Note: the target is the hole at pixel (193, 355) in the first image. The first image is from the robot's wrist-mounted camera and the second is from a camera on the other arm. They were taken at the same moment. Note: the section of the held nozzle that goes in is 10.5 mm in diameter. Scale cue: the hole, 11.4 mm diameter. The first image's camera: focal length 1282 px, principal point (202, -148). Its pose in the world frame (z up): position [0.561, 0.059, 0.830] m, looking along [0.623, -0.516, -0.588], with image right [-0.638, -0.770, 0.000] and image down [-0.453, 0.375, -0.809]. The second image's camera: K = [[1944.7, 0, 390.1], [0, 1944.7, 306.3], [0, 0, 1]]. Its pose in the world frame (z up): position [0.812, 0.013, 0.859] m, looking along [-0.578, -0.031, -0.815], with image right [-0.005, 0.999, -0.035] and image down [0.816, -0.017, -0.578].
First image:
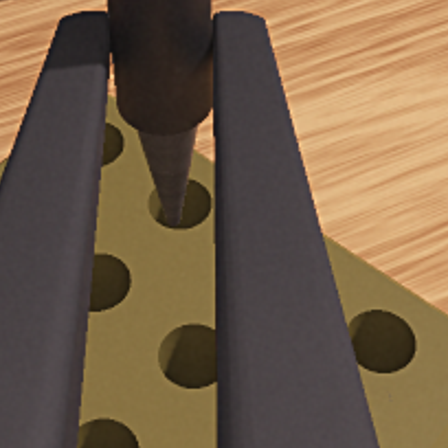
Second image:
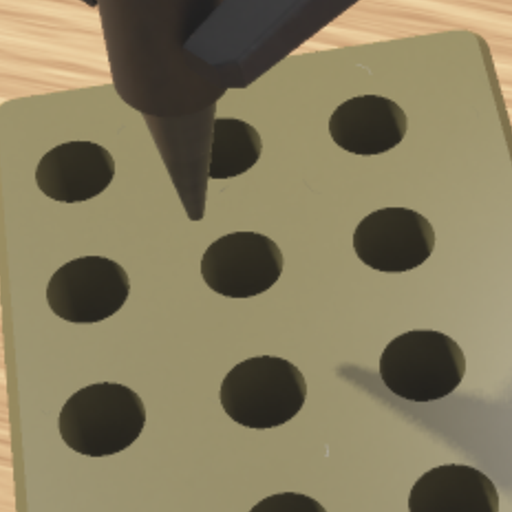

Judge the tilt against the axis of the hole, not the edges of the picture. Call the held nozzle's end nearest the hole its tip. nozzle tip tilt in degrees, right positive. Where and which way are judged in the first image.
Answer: 2
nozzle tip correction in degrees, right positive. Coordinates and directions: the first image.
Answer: -2
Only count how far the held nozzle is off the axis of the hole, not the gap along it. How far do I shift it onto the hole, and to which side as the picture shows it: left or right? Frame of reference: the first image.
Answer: 2.9 mm to the right
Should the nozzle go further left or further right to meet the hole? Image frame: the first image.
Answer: right
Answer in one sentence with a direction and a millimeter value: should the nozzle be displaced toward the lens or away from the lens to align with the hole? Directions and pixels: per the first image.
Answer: It should be displaced 8.8 mm toward the lens.
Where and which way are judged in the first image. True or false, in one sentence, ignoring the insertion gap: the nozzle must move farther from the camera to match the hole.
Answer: False, it must not move farther from the camera.
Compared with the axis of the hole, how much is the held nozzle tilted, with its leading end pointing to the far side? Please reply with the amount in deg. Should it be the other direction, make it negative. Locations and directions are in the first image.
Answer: 0
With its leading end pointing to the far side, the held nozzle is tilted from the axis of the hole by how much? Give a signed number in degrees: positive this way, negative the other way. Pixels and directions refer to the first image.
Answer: 0
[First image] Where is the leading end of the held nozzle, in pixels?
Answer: (173, 220)
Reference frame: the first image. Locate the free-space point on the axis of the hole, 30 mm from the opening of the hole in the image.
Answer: (193, 236)
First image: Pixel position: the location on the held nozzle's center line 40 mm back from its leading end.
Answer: (161, 32)
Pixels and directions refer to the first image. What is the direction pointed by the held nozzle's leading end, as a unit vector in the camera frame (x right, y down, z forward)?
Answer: [0.03, 0.81, 0.59]
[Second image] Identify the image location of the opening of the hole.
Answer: (241, 264)
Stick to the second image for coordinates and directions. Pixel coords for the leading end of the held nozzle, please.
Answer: (195, 214)
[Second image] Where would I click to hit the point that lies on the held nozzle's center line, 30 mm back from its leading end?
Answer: (170, 53)
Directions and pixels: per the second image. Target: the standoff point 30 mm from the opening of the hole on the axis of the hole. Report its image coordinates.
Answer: (218, 121)
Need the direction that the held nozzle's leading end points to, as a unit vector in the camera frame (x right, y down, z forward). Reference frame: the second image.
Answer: [0.01, 0.57, 0.82]
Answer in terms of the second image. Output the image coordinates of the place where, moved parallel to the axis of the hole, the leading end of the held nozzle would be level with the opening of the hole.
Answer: (215, 316)
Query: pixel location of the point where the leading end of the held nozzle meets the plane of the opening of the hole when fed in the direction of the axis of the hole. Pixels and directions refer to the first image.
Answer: (175, 307)
